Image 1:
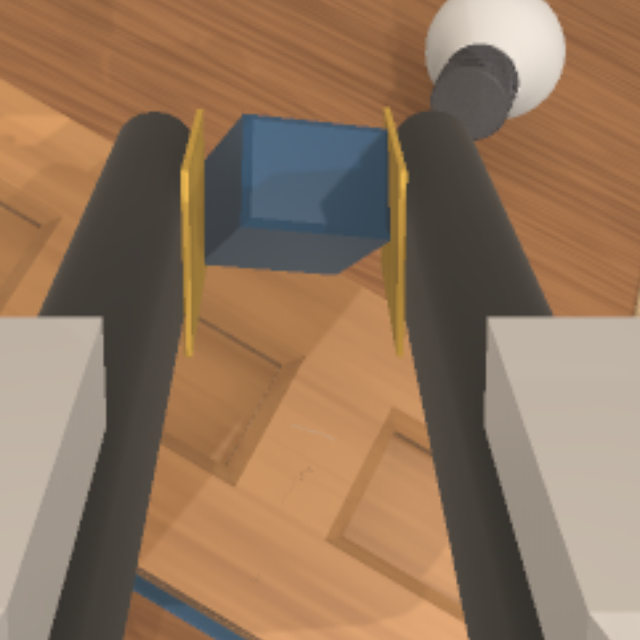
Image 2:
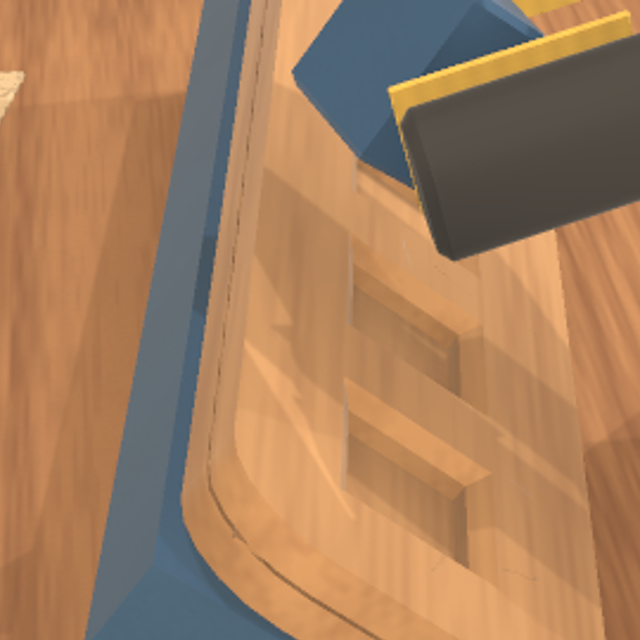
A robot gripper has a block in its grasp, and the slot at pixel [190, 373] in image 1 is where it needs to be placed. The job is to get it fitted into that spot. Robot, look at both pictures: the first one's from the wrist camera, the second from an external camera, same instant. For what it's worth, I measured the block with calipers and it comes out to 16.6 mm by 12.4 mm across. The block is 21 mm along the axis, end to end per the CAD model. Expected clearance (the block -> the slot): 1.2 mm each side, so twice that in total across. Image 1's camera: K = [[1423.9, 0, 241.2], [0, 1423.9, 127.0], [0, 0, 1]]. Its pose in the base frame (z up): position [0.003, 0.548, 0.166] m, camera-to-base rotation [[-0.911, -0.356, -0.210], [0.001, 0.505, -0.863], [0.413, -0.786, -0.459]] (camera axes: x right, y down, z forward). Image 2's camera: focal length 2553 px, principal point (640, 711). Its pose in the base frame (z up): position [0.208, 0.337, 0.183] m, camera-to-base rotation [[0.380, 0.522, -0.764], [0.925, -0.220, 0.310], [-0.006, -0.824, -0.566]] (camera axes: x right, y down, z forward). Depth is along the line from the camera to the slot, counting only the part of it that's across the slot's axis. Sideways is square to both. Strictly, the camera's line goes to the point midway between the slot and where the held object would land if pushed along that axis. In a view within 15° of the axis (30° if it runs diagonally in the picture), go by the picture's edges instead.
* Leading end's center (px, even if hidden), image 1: (267, 220)
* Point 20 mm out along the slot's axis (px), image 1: (210, 334)
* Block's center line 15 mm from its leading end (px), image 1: (304, 188)
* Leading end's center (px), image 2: (362, 141)
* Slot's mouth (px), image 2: (417, 323)
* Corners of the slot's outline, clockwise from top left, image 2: (364, 250), (469, 322), (473, 399), (362, 324)
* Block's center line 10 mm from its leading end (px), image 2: (419, 64)
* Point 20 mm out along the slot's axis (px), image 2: (529, 187)
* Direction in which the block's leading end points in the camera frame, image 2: [-0.62, 0.73, 0.28]
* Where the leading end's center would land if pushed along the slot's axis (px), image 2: (287, 238)
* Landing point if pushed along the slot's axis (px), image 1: (250, 253)

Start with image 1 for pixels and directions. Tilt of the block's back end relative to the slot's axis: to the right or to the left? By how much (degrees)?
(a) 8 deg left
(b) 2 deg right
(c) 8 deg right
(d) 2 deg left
c

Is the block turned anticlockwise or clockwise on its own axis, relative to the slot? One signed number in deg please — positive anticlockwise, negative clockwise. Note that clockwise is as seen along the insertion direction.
+28

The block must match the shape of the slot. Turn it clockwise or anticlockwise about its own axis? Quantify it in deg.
28 deg clockwise

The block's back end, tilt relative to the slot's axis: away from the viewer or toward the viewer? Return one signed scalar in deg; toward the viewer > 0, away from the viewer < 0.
+1

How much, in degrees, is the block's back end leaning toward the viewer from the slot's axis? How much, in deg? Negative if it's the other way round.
+1

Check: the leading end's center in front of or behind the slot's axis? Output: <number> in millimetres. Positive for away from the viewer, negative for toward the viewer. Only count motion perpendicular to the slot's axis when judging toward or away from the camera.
+17.3

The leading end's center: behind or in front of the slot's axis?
Behind
